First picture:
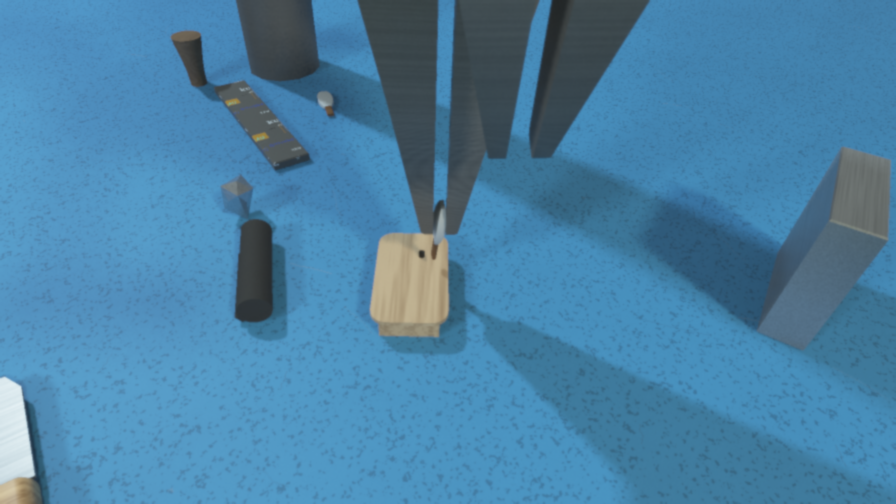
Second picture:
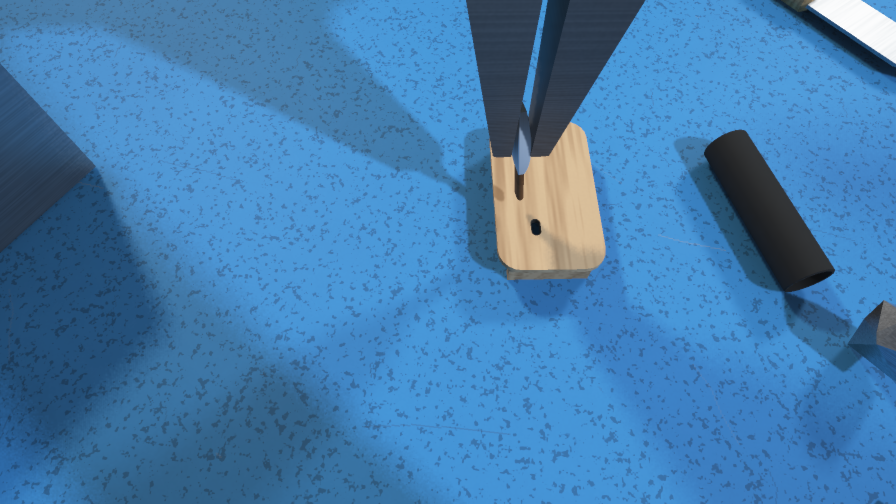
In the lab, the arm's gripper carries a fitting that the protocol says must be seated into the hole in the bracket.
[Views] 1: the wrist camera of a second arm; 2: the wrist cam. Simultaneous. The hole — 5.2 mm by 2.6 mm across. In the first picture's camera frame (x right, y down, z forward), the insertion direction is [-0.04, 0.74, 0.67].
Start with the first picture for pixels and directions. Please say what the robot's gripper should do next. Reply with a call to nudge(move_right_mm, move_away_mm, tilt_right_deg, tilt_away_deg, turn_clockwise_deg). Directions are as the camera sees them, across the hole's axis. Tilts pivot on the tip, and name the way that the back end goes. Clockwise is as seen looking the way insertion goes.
nudge(-5.1, 7.6, -5, 9, 10)
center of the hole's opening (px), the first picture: [421, 254]
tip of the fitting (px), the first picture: [433, 255]
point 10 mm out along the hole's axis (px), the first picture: [421, 237]
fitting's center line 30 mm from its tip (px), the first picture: [441, 208]
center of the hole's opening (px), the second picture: [535, 227]
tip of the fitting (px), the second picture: [518, 194]
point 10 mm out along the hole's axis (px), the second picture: [541, 209]
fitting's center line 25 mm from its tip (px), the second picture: [520, 129]
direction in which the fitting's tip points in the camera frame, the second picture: [0.09, 0.59, 0.80]
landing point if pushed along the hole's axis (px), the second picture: [516, 205]
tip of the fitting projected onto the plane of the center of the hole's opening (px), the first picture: [433, 266]
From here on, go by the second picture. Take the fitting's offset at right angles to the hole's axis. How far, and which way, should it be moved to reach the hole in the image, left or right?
7.2 mm right
